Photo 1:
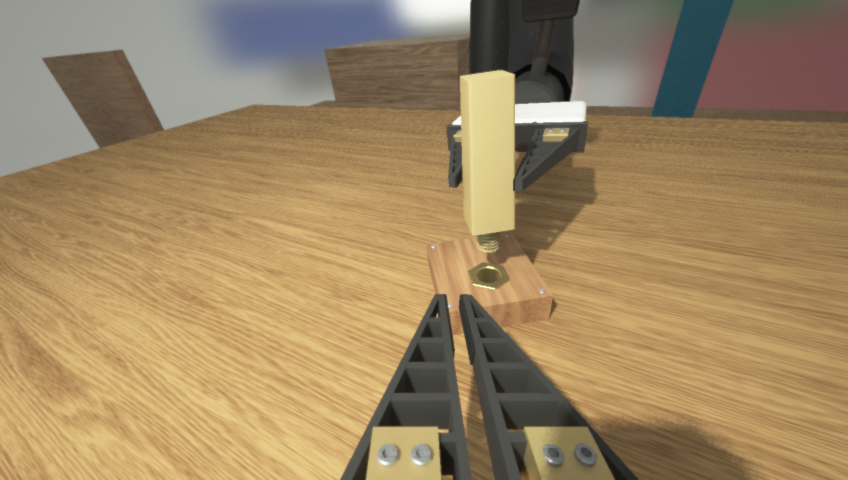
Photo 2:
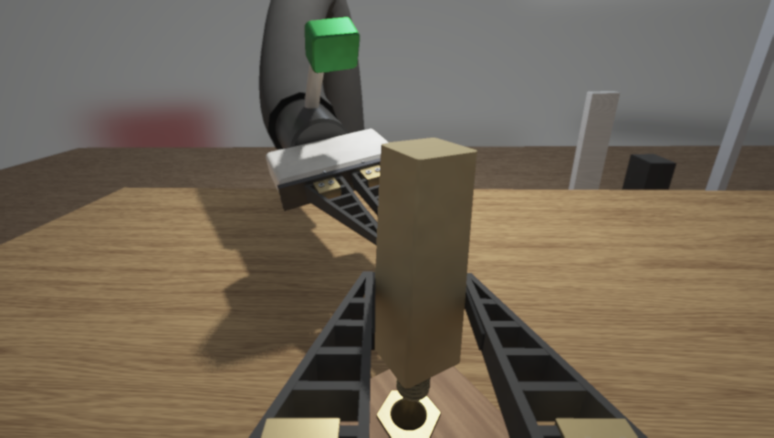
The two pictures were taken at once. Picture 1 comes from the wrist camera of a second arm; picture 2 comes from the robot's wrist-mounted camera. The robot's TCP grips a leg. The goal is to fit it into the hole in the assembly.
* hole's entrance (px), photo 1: [488, 274]
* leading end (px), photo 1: [488, 246]
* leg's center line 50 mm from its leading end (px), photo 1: [487, 182]
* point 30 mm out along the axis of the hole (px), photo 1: [489, 241]
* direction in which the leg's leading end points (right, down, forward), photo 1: [0.12, 0.83, 0.55]
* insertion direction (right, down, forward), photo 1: [0.09, 0.83, 0.56]
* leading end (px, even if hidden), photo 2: [412, 387]
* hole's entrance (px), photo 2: [408, 413]
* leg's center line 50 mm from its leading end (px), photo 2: [418, 298]
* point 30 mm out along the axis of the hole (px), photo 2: [409, 368]
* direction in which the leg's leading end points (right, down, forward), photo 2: [-0.02, 0.92, 0.39]
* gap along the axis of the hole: 22.3 mm
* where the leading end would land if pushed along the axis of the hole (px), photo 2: [412, 421]
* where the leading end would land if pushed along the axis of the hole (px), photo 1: [487, 270]
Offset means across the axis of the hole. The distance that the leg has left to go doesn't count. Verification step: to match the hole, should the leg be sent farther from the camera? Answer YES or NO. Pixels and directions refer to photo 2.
YES
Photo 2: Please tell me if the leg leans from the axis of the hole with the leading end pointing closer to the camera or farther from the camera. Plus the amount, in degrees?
0°
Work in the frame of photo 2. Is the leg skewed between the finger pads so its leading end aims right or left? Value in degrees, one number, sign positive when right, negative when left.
1
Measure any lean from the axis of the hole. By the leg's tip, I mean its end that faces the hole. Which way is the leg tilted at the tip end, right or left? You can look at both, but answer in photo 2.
Left
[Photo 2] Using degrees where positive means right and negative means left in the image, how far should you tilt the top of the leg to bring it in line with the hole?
-2°
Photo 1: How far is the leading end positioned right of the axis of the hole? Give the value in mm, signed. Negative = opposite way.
-0.5
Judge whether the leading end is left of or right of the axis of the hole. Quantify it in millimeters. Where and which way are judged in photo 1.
left, 0.5 mm
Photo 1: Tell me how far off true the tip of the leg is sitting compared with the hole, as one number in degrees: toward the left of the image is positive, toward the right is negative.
-2°
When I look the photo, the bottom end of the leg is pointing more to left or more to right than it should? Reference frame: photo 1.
right
